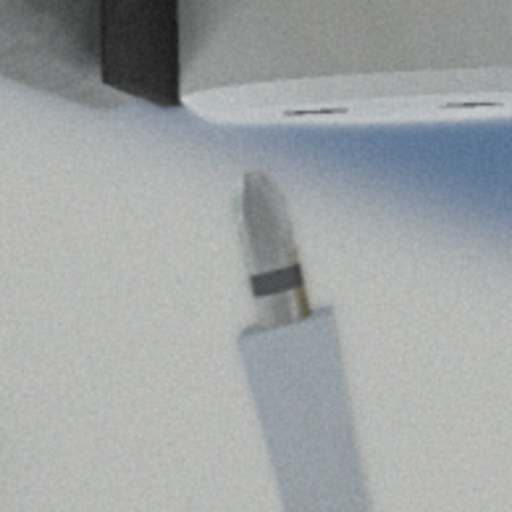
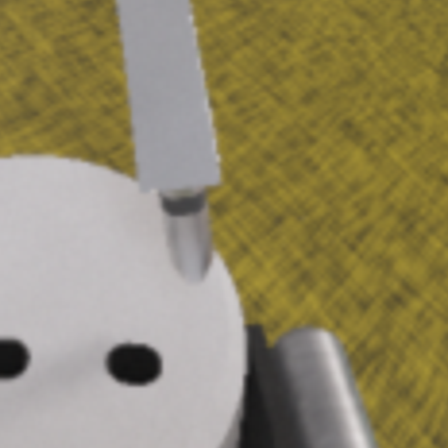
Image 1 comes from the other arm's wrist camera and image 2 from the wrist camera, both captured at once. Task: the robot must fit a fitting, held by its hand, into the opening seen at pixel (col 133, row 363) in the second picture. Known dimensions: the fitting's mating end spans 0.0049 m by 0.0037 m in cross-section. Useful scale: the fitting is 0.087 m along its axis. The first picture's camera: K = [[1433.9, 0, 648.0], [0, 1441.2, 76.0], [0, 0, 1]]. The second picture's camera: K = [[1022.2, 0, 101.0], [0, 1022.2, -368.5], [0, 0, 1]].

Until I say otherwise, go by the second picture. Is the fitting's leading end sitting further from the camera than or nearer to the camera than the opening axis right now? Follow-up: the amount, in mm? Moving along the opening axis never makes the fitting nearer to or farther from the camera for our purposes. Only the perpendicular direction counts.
further, 7 mm

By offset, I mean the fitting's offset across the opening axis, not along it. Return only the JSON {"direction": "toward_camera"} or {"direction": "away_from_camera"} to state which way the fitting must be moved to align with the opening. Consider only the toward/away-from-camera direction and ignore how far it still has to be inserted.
{"direction": "toward_camera"}

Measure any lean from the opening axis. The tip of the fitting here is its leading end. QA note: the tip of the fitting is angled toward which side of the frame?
Right

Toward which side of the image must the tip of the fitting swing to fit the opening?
Left

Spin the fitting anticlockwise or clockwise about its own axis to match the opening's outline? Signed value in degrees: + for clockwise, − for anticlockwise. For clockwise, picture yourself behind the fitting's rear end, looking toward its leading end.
0.0

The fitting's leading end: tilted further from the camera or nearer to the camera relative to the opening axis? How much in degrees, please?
nearer, 3.1 deg
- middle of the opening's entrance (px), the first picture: [316, 112]
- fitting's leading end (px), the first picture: [251, 170]
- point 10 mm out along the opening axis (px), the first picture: [320, 227]
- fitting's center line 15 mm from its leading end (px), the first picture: [289, 332]
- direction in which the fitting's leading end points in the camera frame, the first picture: [-0.22, -0.97, -0.03]
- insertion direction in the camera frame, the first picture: [-0.06, -1.00, 0.07]
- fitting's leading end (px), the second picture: [195, 277]
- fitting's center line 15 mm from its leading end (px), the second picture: [176, 152]
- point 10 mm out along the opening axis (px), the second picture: [138, 283]
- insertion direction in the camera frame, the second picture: [-0.04, 0.97, 0.24]
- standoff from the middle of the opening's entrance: 5 mm
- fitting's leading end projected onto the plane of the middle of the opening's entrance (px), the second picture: [192, 313]
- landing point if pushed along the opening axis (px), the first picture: [249, 119]

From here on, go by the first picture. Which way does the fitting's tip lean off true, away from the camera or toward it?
Toward

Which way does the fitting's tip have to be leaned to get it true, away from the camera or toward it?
Away
